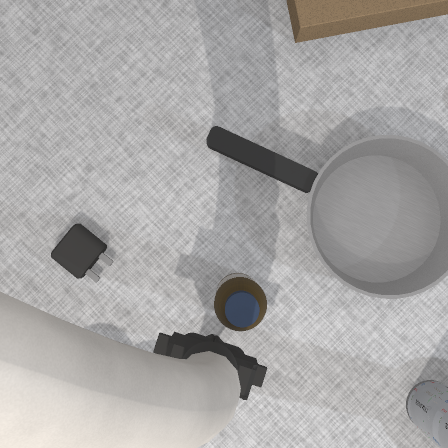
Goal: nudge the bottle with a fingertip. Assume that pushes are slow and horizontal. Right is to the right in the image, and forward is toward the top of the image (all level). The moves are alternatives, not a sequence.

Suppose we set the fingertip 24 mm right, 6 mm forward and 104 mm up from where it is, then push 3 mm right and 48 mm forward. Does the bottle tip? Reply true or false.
true

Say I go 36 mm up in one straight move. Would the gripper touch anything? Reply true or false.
false

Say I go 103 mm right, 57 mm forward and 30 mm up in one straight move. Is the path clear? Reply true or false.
false

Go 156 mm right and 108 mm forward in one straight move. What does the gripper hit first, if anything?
The bottle
